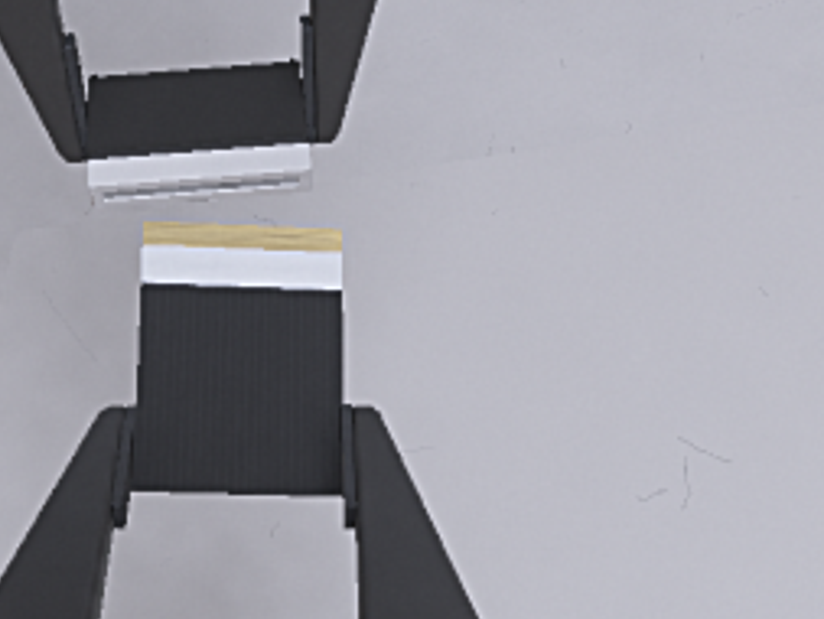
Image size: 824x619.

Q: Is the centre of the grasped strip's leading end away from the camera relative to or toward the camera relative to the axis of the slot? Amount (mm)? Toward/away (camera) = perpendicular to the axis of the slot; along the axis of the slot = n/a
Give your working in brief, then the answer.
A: Leading end at (243, 225), slot at (201, 189)
Gap along the axis ≈ 11.6 mm
Pushed straight in, it lands at (238, 165)
Its miss has a component of 21.9 px toward the camera
Scale that way ≈ 4.29 px/mm
Offset = 21.9 / 4.29 = 5.1 mm
Final answer: Toward, 5.1 mm

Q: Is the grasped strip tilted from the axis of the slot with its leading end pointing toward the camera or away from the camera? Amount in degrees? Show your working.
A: If it were straight, the grasped strip would be seen about 52° from end-on
It's seen about 61° from end-on
Its rear end leans 61 - 52 = 9° away from the camera, so its leading end points toward the camera
Final answer: Toward, 9°

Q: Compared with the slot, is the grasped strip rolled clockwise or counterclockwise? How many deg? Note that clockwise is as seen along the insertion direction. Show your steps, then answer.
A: Across its leading end, its midline runs from (148, 222) to (337, 229)
Matched to the slot, that would run from (149, 226) to (337, 225)
So it's rolled about 6° clockwise
Final answer: Clockwise, 6°

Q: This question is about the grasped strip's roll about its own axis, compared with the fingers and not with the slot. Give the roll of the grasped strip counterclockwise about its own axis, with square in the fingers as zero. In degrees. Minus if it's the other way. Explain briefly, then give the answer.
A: Across its leading end, its midline runs from (148, 222) to (337, 229)
Square in the fingers, that would run from (149, 226) to (337, 225)
So it's rolled about 6° clockwise
Final answer: -6
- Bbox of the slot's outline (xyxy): [103, 178, 298, 200]
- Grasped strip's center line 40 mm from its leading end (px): (239, 482)
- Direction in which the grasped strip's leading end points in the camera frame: [0.01, -0.96, 0.29]
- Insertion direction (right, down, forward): [-0.07, -0.90, 0.44]
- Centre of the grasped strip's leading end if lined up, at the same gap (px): (204, 249)
